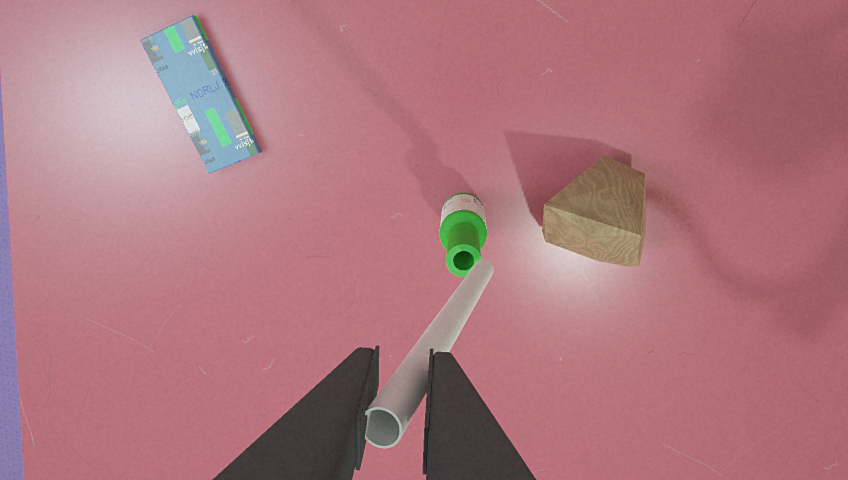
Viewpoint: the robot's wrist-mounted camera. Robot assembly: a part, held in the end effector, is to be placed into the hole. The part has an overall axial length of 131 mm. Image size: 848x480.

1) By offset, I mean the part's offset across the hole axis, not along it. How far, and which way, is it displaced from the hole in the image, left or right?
8.1 mm right
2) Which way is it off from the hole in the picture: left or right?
Right
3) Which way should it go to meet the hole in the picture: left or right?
Left
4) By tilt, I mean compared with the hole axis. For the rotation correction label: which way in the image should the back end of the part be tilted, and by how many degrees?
Right, 10°
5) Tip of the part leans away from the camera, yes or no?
Yes
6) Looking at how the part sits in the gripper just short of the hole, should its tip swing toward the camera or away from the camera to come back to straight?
Its tip should swing 10° toward the camera.
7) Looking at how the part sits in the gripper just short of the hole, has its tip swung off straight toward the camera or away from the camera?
Its tip has swung 10° away from the camera.
